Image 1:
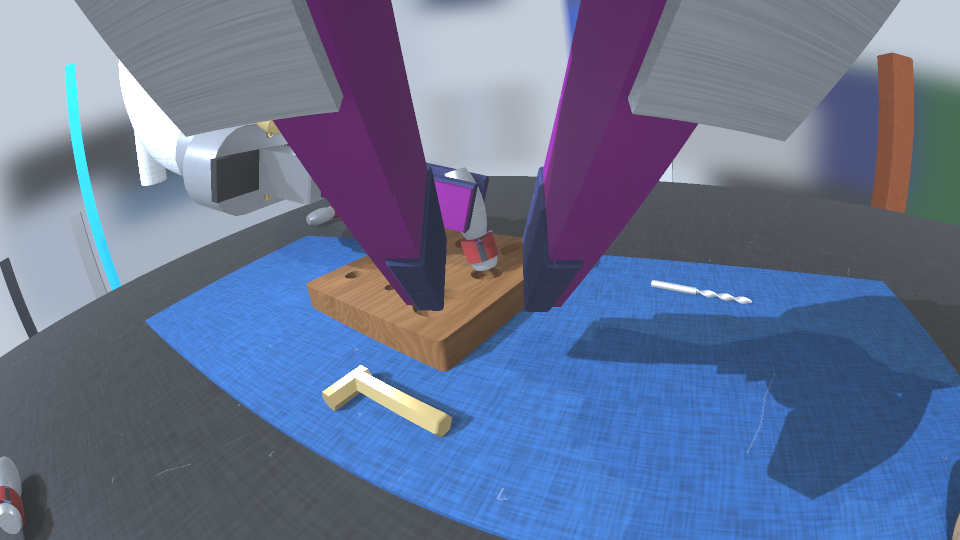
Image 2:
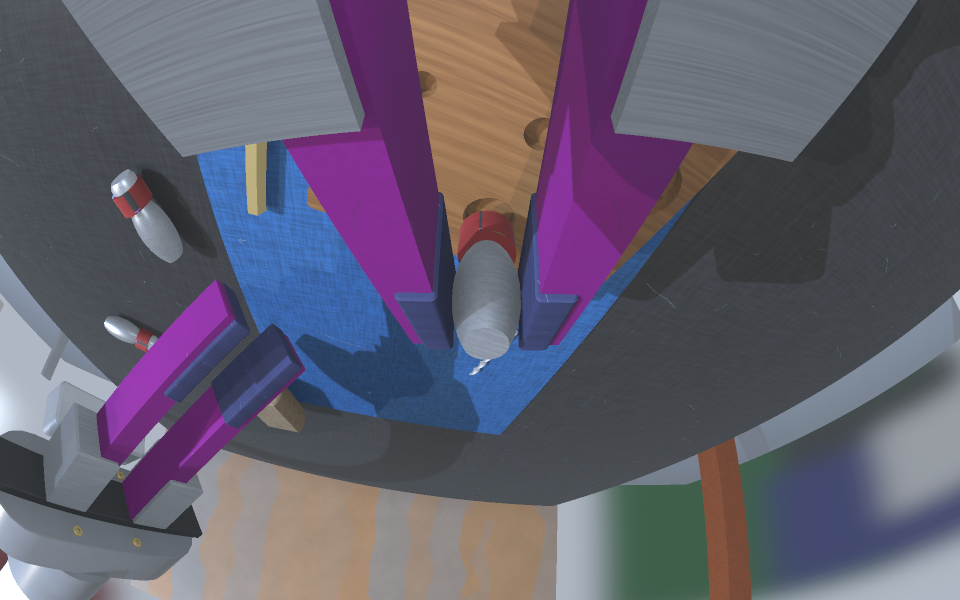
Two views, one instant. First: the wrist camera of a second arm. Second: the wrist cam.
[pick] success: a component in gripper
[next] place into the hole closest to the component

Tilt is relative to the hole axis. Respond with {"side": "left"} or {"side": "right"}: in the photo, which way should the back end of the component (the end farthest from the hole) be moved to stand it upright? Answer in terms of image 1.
{"side": "right"}
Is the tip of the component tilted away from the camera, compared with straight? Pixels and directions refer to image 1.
No
